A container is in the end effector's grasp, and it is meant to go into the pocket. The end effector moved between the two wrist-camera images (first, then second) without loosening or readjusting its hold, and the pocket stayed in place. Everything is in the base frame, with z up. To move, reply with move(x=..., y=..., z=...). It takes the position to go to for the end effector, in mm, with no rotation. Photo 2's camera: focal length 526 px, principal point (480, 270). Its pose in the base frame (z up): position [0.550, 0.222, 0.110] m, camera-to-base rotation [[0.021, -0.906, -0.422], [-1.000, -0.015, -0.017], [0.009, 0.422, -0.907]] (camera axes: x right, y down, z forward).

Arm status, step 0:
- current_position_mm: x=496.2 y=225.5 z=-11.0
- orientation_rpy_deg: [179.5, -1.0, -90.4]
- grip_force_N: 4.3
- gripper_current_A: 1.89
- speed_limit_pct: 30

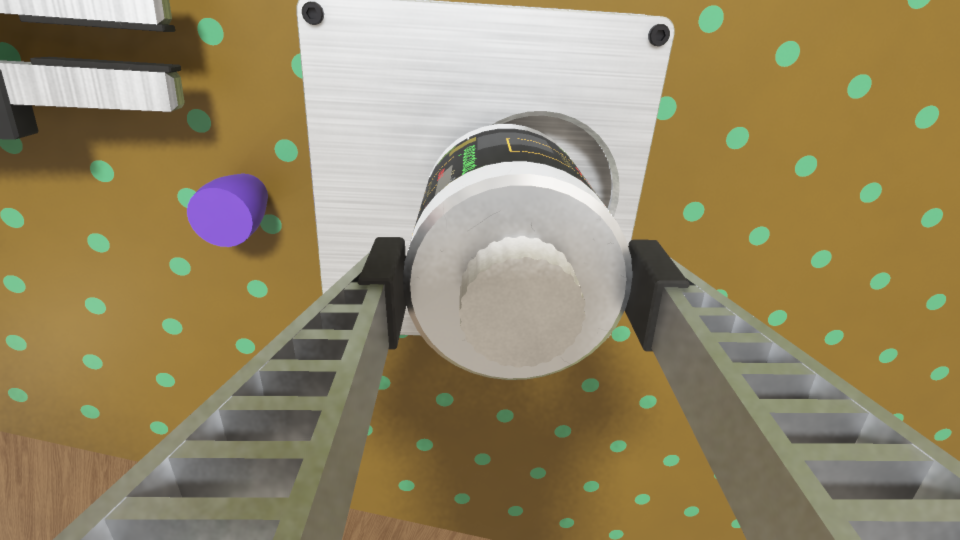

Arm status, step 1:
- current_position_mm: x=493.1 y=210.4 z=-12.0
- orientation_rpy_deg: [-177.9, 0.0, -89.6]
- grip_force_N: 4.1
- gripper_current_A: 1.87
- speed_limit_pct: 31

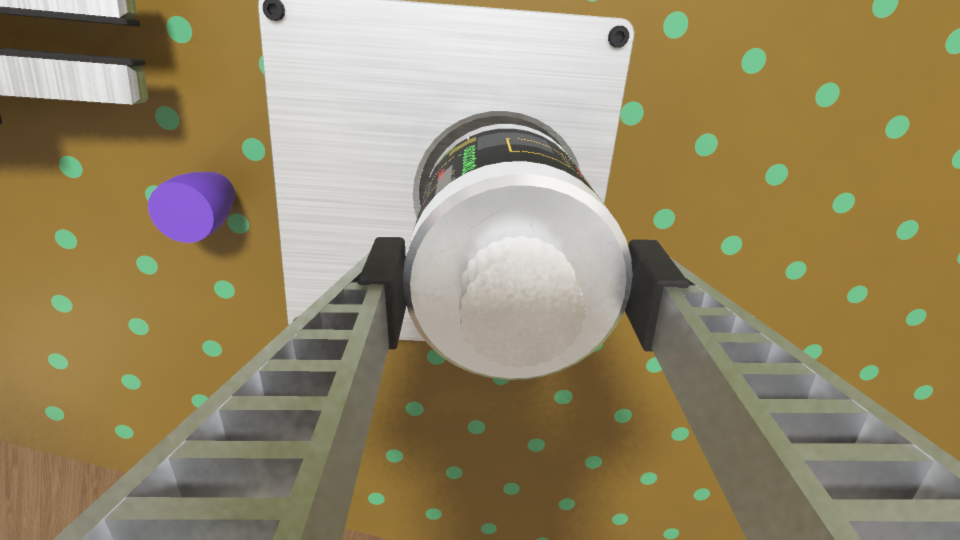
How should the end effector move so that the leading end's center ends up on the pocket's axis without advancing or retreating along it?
move(x=491.8, y=211.8, z=-12.0)
